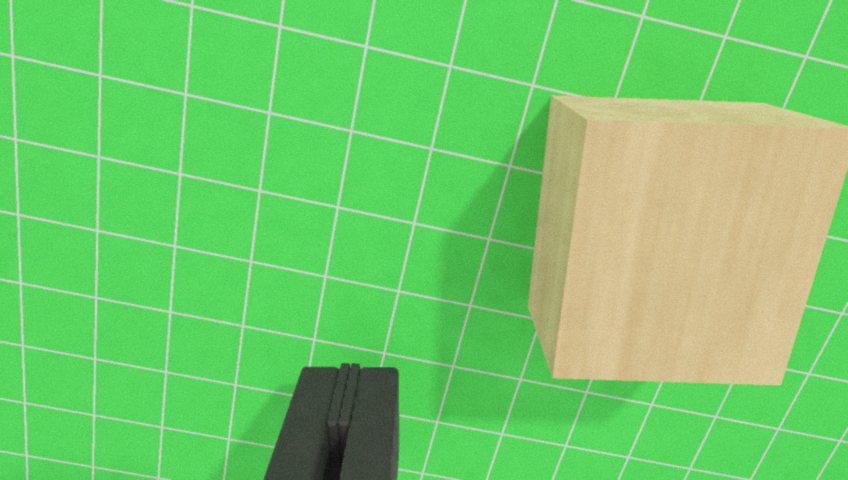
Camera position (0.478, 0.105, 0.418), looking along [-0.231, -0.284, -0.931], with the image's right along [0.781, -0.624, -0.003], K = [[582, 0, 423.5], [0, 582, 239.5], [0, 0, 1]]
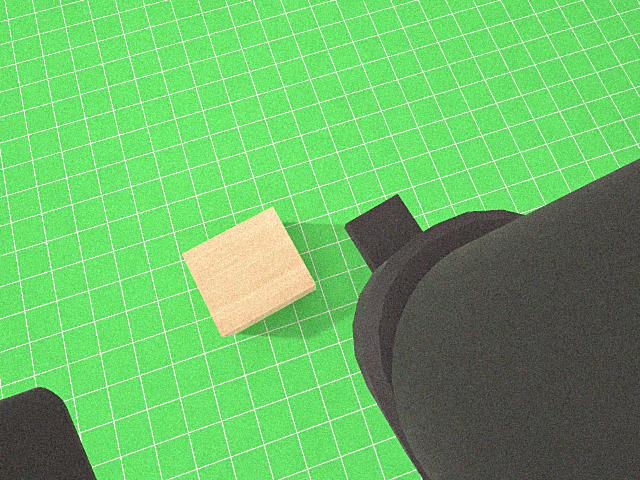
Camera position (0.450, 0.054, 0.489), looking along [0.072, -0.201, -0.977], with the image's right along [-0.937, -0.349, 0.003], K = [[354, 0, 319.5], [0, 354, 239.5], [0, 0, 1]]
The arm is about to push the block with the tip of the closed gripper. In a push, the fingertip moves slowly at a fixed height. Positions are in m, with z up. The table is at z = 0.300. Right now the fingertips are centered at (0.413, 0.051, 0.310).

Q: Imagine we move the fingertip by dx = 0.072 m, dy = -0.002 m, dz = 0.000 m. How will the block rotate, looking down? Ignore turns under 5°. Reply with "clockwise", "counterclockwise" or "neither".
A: neither
